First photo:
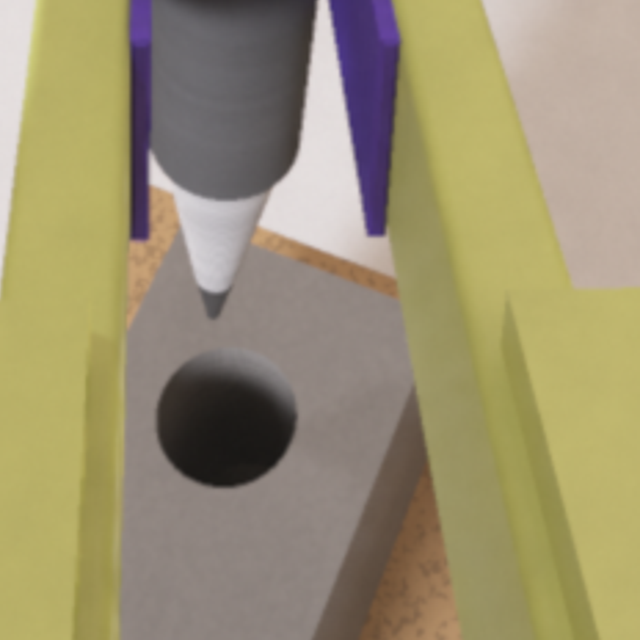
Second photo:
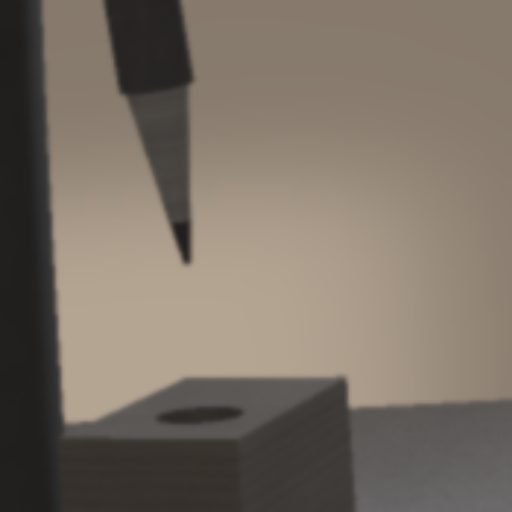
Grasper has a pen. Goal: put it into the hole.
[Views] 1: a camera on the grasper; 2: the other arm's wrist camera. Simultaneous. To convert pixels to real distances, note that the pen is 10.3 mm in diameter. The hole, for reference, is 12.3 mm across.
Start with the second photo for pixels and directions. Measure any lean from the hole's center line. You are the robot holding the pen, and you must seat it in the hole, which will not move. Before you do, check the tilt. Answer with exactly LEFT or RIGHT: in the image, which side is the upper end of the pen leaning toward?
LEFT
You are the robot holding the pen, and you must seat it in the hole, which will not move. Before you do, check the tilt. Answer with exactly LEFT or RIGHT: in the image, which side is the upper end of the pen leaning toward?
LEFT
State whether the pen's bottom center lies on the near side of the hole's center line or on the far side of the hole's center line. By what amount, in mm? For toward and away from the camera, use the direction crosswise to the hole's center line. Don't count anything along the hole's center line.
Near side, 0.7 mm
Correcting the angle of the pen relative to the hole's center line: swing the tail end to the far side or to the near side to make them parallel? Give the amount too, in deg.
Far side, 6°
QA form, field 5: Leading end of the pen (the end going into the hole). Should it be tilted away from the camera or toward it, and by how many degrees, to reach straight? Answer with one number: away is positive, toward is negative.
-6°
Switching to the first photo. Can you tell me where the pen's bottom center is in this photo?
(213, 313)
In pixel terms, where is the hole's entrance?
(226, 416)
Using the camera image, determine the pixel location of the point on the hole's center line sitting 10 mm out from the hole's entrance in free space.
(218, 373)
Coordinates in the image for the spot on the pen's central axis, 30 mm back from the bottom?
(228, 88)
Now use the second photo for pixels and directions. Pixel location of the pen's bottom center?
(187, 264)
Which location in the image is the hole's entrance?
(199, 415)
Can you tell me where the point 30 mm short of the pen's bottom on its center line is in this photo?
(150, 47)
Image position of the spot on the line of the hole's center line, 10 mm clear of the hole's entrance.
(194, 342)
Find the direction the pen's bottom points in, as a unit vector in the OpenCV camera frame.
[0.16, 0.98, 0.12]
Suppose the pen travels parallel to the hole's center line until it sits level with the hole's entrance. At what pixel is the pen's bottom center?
(197, 416)
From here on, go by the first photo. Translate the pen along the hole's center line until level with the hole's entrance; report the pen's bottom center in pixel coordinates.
(230, 408)
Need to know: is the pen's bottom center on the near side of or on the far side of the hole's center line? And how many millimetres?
Far side, 0.6 mm
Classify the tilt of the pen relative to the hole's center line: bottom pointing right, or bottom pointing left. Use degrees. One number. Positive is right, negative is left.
-7
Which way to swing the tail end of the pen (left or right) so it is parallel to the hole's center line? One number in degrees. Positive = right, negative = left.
-7
